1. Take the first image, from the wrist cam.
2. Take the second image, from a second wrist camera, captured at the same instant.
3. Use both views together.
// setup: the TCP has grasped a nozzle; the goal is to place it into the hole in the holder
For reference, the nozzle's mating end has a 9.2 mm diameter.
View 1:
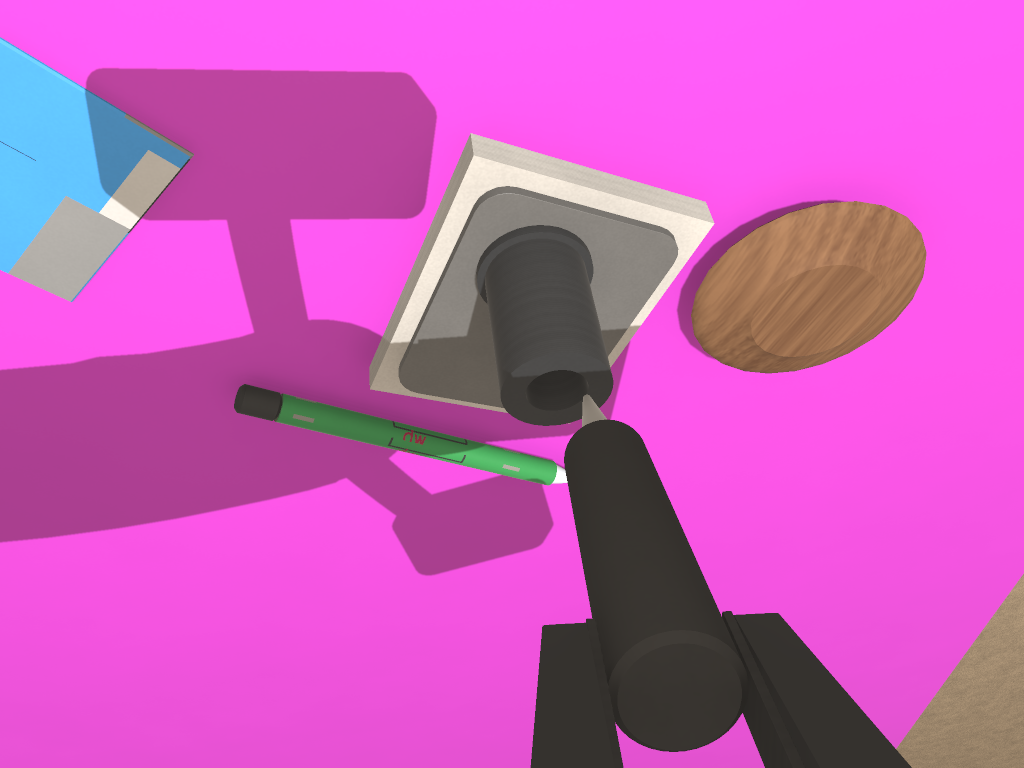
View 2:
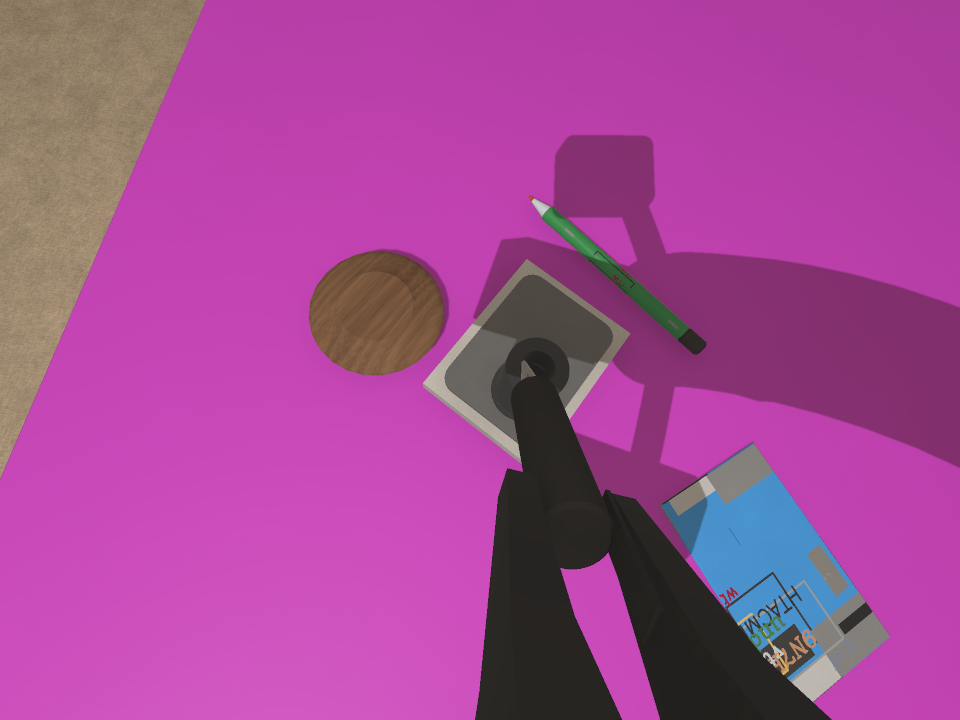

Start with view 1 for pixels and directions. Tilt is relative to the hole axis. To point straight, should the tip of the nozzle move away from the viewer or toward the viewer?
toward

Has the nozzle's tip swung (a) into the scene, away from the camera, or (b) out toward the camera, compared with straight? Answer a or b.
a
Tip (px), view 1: x=586, y=398
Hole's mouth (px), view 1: x=557, y=390
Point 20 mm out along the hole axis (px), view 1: x=570, y=461
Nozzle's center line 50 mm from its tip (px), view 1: x=613, y=482
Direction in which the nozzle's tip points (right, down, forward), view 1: [-0.01, -0.28, 0.96]
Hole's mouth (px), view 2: x=537, y=368
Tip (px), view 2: x=523, y=362
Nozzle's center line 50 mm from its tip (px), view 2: x=538, y=412
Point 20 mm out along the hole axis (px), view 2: x=547, y=353
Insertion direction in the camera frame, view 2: [-0.08, 0.30, 0.95]
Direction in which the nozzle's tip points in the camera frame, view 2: [-0.01, -0.28, 0.96]
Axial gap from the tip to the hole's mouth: 3.4 mm
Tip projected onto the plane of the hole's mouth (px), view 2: x=522, y=364
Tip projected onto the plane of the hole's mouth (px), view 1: x=584, y=387

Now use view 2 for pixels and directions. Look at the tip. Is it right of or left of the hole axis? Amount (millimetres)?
Left, 6.3 mm

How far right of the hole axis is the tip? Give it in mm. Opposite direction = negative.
-6.3
